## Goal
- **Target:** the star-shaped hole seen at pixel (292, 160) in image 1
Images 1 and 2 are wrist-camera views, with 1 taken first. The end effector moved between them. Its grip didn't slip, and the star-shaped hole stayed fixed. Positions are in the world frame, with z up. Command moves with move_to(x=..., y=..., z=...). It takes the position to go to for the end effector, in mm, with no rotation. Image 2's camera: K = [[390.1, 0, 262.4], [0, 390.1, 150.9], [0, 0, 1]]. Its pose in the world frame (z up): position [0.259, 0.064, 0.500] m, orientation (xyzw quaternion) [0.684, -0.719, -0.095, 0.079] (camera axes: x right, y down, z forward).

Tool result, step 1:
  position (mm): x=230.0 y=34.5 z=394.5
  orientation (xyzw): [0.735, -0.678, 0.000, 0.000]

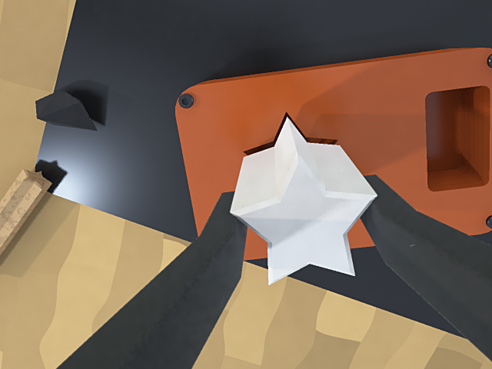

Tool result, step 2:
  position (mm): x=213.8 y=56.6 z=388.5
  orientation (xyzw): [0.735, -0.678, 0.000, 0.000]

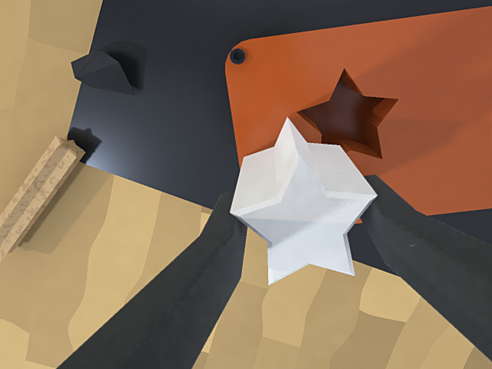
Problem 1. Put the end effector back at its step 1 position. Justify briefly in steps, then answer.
Now at x=213.8 y=56.6 z=388.5
Move by x=16.2 y=-22.1 z=6.0
x: 213.8 + 16.2 = 230.0
y: 56.6 - 22.1 = 34.5
z: 388.5 + 6.0 = 394.5
Final answer: move_to(x=230.0, y=34.5, z=394.5)
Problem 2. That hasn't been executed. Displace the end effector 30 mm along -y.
move_to(x=213.8, y=26.6, z=388.5)
